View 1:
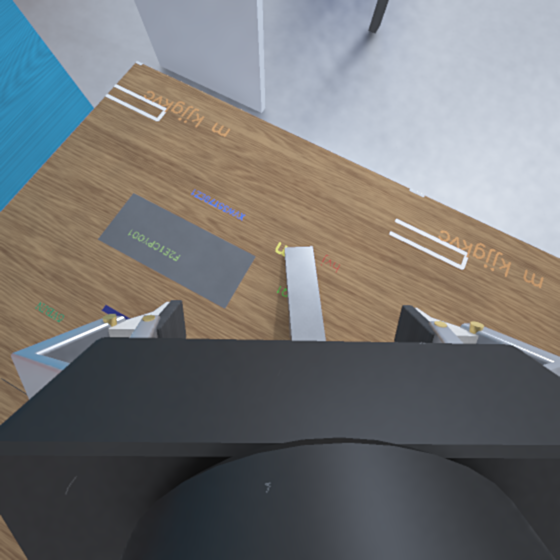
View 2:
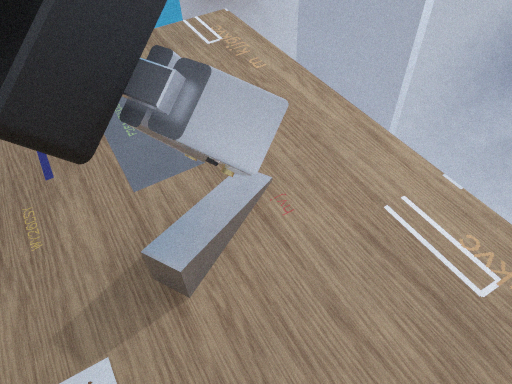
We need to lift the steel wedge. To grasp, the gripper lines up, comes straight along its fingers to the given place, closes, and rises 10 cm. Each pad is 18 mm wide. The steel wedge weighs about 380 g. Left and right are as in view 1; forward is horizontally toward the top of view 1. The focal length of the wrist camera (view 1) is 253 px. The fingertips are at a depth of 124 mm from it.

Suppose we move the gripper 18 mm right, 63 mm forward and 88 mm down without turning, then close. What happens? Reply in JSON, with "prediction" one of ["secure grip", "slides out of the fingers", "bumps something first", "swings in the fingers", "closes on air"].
{"prediction": "closes on air"}

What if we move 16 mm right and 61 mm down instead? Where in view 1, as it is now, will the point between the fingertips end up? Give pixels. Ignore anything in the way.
[308, 328]

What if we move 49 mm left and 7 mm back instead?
[189, 335]

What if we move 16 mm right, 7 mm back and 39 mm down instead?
[312, 336]

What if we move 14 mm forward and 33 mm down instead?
[287, 303]

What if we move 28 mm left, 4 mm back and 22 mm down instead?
[240, 331]

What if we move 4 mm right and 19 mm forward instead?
[299, 284]

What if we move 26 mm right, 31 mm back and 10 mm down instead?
[342, 385]

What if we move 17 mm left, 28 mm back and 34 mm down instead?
[258, 373]
